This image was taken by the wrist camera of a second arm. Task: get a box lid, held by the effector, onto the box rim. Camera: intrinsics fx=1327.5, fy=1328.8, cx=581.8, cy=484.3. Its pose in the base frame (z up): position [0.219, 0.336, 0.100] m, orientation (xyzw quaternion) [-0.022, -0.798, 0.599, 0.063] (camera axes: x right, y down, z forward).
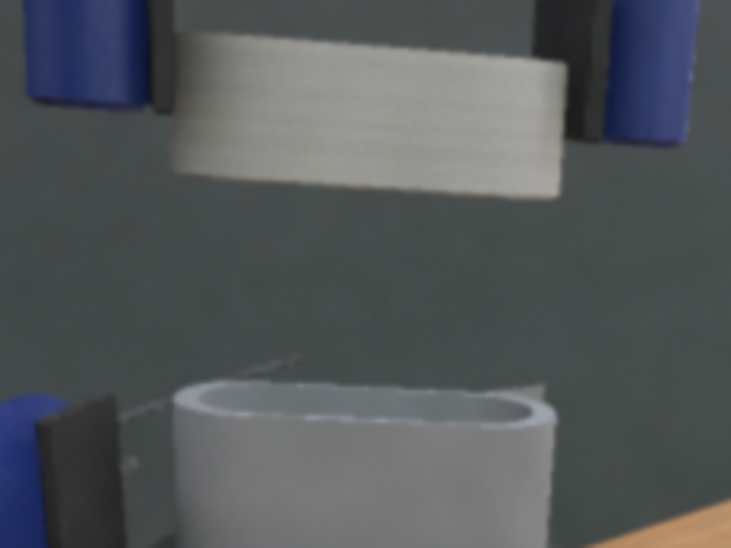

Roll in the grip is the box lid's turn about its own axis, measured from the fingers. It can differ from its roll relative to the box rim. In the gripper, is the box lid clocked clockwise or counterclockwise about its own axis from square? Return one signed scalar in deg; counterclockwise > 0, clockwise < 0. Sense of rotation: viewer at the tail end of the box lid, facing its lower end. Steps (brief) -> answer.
Across its lower end, its midline runs from (172, 170) to (556, 195)
Square in the fingers, that would run from (170, 172) to (550, 192)
So it's rolled about 10° clockwise
=> -10
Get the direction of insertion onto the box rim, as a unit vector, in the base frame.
[0.00, 0.00, -1.00]
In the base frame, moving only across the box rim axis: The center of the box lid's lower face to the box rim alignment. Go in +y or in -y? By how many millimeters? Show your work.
Move right ≈ 0.6 mm, along [-1.00, -0.04, 0.00]
Move away from the camera ≈ -19.3 mm, along [0.04, -1.00, 0.00]
y: 0.6 × -0.04 + -19.3 × -1.0 = 19.3 mm
=> +y, 19.3 mm
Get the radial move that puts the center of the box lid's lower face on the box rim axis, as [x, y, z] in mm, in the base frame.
[-1.4, 19.3, 0.0]
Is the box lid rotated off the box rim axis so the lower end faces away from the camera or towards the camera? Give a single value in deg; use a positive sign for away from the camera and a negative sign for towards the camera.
0
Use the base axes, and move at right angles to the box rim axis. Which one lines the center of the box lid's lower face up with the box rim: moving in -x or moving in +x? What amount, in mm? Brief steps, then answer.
Move right ≈ 0.6 mm, along [-1.00, -0.04, 0.00]
Move away from the camera ≈ -19.3 mm, along [0.04, -1.00, 0.00]
x: 0.6 × -1.0 + -19.3 × 0.04 = -1.4 mm
=> -x, 1.4 mm
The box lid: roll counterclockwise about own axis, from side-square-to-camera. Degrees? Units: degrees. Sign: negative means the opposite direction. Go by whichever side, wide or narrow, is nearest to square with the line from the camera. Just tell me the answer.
0
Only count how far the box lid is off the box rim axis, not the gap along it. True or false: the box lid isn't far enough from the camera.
False
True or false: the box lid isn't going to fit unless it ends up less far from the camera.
True
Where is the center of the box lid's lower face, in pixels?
(369, 183)
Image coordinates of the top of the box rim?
(368, 403)
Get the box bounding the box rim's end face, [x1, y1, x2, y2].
[174, 381, 555, 426]
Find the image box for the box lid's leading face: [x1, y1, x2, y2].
[171, 168, 558, 198]
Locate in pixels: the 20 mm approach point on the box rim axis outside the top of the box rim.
(375, 198)
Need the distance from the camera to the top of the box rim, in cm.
13.4 cm
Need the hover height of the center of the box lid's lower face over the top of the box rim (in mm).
20.2 mm
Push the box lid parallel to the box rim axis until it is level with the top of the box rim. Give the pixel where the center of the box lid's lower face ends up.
(364, 365)
